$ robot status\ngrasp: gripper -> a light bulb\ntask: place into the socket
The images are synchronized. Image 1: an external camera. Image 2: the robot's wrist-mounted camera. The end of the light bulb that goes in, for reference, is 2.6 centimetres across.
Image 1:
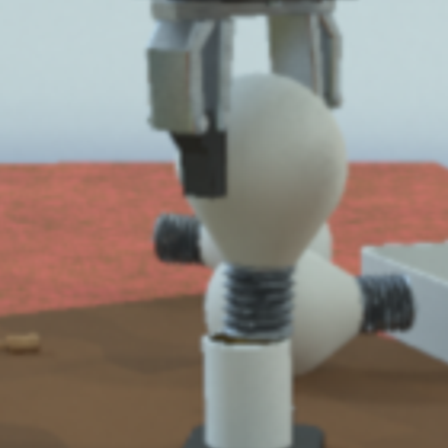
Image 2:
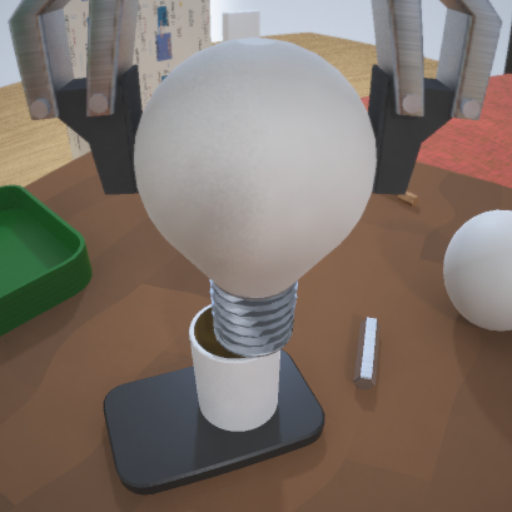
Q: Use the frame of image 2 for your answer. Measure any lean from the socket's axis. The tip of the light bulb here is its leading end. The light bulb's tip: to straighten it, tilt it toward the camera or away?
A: Toward, by 3°.

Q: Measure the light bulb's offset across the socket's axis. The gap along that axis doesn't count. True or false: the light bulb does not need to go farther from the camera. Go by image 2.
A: False

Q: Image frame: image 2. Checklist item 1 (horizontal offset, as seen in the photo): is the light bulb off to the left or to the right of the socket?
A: Right

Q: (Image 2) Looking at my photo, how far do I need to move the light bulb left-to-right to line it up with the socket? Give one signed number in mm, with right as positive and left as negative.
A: -6 mm
